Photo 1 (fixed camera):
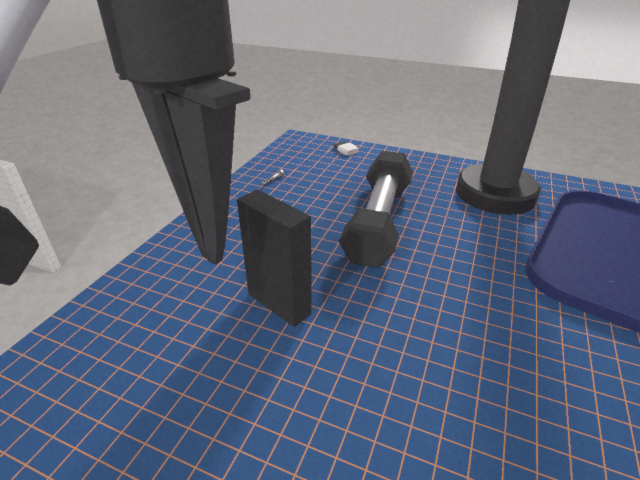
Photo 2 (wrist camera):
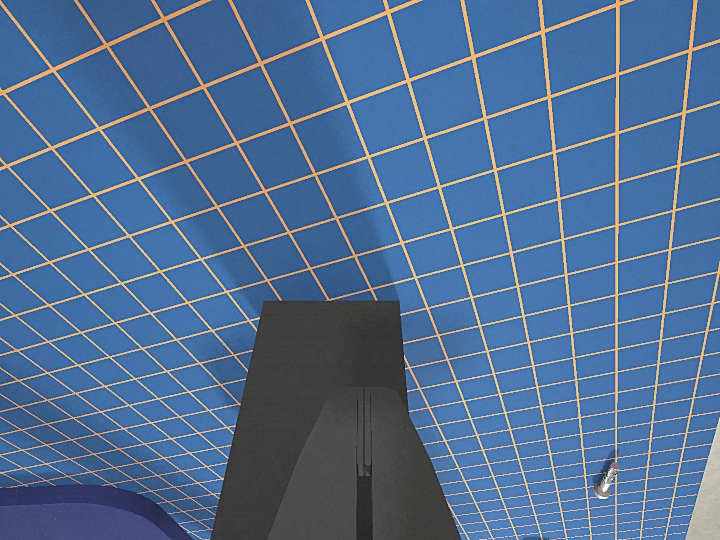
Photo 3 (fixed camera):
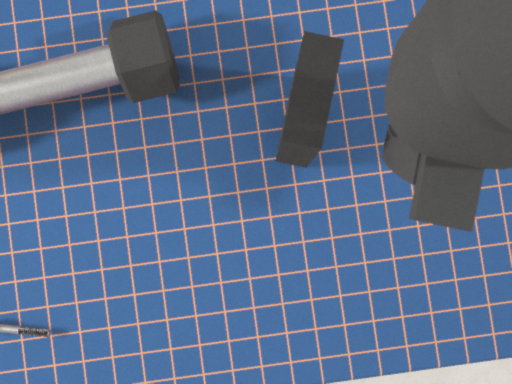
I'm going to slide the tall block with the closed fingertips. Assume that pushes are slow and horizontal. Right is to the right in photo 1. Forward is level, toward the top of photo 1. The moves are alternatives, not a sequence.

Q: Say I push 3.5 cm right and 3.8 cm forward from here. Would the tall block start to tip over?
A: Yes

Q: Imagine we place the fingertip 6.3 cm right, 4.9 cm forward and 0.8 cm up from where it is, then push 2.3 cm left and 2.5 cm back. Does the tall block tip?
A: Yes.
